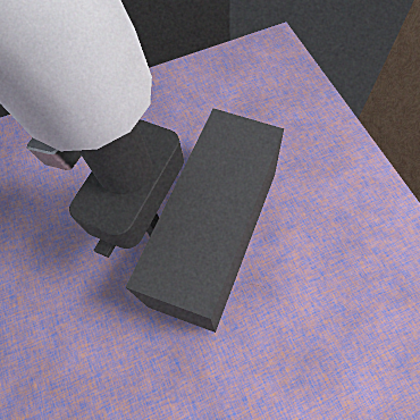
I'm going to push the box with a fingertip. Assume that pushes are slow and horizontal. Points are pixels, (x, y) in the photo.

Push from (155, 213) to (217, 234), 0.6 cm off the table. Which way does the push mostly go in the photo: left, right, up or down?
right

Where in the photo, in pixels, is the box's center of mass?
(214, 220)

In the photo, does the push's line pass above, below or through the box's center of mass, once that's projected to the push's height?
Through it

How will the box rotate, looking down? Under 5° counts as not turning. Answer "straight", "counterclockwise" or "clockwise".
straight
